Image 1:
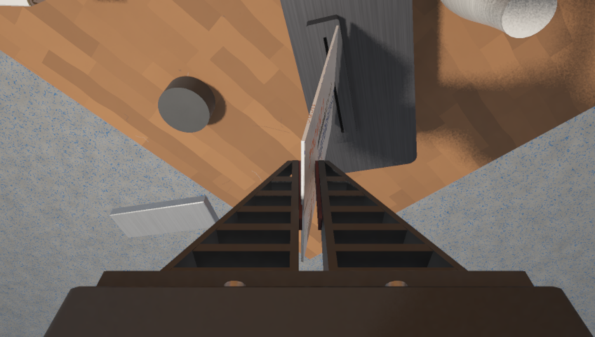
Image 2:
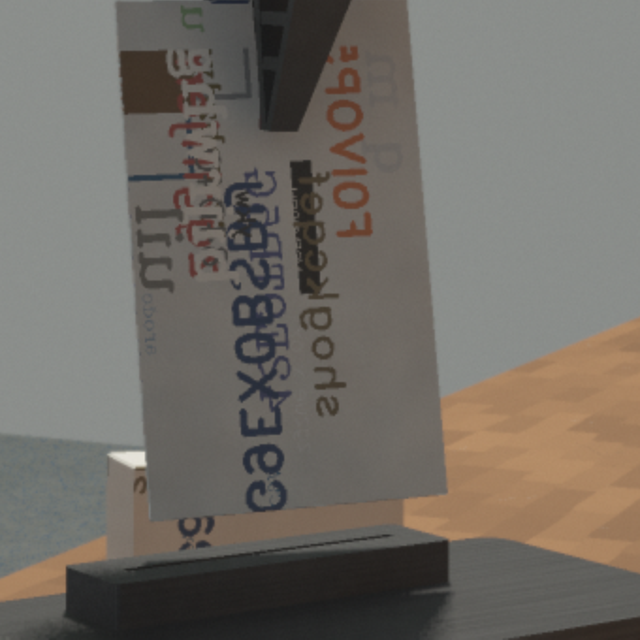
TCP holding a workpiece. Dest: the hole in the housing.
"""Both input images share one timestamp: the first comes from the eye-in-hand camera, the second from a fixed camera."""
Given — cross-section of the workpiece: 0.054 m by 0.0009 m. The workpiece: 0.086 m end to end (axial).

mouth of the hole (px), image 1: [334, 89]
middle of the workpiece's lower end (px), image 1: [333, 81]
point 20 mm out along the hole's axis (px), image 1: [335, 108]
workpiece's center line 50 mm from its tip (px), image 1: [319, 142]
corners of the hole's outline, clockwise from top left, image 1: [323, 39], [326, 38], [344, 131], [341, 132]
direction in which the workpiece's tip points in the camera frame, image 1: [0.19, -0.65, 0.74]
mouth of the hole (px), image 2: [263, 551]
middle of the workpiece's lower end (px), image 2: [301, 508]
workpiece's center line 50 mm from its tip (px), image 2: [279, 209]
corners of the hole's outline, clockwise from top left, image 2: [125, 568], [385, 534], [391, 536], [131, 570]
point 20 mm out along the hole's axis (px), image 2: [264, 431]
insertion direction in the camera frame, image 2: [-0.01, 1.00, 0.01]
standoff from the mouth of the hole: 7 mm
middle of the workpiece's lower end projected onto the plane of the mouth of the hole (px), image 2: [301, 547]
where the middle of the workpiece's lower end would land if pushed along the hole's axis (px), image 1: [333, 75]
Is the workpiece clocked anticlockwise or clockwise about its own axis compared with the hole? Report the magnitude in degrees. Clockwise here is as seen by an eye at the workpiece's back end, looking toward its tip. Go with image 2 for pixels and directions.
clockwise, 14 degrees
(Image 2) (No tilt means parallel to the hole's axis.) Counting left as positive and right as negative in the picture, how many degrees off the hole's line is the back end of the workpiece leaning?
5°
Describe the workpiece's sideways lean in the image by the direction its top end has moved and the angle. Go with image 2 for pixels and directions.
Left, 5°
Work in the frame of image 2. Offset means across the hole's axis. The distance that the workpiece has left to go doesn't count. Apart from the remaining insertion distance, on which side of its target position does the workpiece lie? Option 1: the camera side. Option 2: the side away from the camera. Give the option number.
2
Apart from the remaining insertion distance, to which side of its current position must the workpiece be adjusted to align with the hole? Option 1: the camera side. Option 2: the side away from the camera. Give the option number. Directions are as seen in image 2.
1
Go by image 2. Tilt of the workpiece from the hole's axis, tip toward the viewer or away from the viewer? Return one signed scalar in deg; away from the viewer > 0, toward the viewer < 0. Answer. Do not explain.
-6
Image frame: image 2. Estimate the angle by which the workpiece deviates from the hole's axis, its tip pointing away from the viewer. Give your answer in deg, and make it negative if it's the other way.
-6
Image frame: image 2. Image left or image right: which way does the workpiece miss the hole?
Image right
